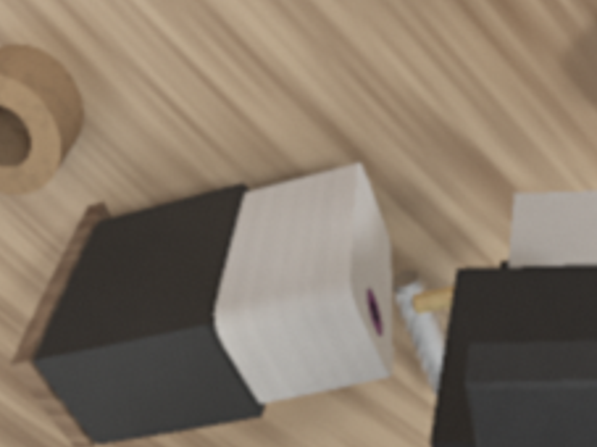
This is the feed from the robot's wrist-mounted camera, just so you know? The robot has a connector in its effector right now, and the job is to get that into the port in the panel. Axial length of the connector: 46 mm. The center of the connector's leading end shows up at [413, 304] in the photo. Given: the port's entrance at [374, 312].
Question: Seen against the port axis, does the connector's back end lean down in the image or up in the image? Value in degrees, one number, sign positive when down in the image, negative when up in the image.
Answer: 2.4
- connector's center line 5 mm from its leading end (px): [438, 299]
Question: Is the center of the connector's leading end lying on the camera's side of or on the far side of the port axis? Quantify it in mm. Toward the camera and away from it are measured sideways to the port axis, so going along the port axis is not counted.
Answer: Can't tell exactly from this view: somewhere between 5.0 mm to the camera's side and 6.0 mm to the far side. I'd look again from closer, or from another side.
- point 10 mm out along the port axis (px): [424, 300]
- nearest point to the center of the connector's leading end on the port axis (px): [413, 302]
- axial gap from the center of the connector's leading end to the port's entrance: 7.8 mm
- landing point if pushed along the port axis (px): [374, 313]
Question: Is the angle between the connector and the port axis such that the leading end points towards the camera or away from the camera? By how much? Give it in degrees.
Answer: Unclear from this view: probably between 12.0° towards and 18.0° away. A closer look or another angle would help.
